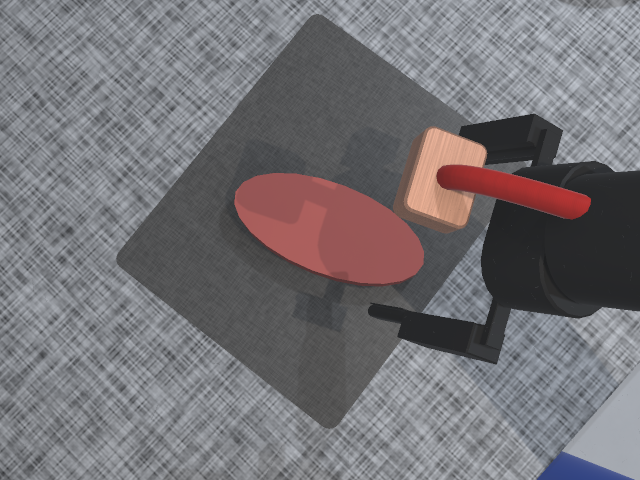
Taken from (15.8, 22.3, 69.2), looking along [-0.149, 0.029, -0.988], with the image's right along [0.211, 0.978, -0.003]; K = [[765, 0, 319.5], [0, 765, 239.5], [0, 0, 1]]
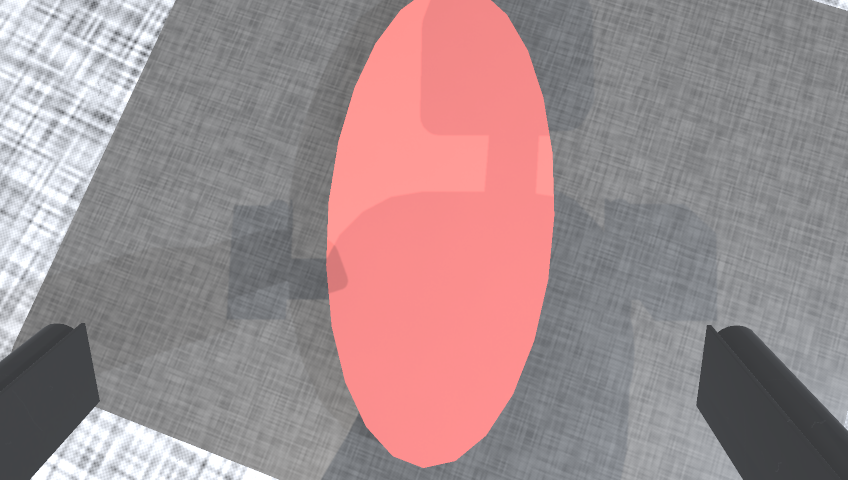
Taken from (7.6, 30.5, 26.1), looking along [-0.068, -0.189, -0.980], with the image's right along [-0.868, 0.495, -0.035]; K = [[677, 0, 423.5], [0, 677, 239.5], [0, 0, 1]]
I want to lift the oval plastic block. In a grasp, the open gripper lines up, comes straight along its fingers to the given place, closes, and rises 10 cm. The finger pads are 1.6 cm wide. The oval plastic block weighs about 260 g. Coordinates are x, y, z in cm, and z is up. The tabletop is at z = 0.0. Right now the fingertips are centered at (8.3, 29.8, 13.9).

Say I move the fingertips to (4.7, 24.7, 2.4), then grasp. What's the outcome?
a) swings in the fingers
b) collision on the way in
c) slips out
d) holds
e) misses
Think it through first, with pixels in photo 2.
Open fingertips: (287, 196) and (588, 195)
Their height above the table: 2.4 cm
Way in: clear.
The fingers overlap it by 0.6 cm from their tips.
Width at the pads: 8.0 cm
Once gripped, the pads press on it head-on.
Weight: about 260 g
Center of mass: (440, 216)
The pads can hold that.
Answer: d
